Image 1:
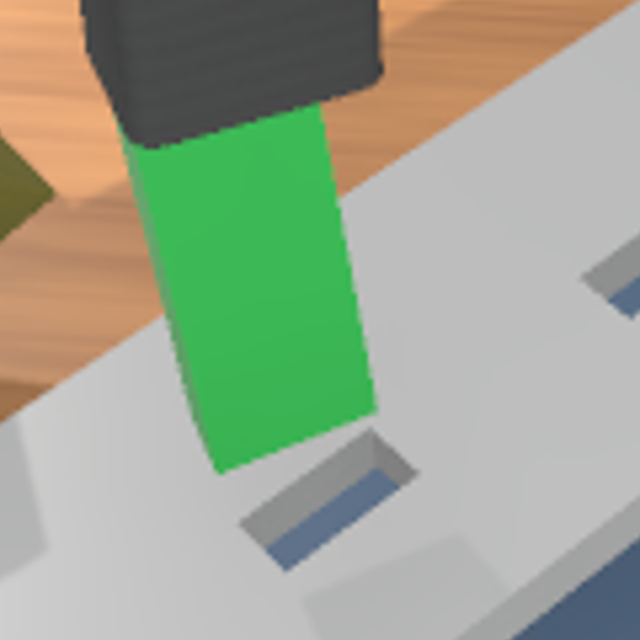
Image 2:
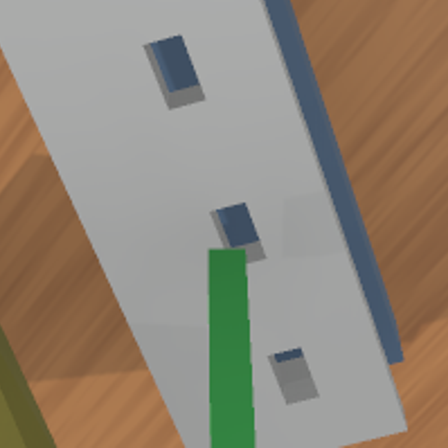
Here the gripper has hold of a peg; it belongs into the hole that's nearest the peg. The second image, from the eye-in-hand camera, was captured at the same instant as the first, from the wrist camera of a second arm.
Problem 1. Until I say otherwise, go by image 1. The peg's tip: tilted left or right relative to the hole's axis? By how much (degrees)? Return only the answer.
0°
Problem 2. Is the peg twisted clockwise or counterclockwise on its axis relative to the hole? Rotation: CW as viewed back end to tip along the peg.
clockwise
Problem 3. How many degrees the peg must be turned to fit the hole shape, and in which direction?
17° counterclockwise
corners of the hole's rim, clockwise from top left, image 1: (235, 523), (369, 427), (420, 473), (285, 573)
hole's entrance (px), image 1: (328, 498)
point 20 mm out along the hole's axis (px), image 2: (243, 347)
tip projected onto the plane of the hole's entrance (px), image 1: (300, 485)
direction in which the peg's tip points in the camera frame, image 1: [0.05, 0.76, 0.65]
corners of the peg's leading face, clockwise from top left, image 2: (208, 248), (245, 248), (244, 307), (208, 308)
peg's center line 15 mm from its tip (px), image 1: (247, 247)
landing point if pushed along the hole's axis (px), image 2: (225, 242)
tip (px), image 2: (226, 278)
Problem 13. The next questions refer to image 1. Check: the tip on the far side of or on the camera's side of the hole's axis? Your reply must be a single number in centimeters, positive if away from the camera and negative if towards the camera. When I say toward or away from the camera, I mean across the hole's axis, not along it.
0.15
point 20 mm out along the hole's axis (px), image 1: (282, 282)
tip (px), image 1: (284, 414)
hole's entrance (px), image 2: (238, 235)
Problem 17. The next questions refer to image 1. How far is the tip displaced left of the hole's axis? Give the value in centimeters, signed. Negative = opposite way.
0.15
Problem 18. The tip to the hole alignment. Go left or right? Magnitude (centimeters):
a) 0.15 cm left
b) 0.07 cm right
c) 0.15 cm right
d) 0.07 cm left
c
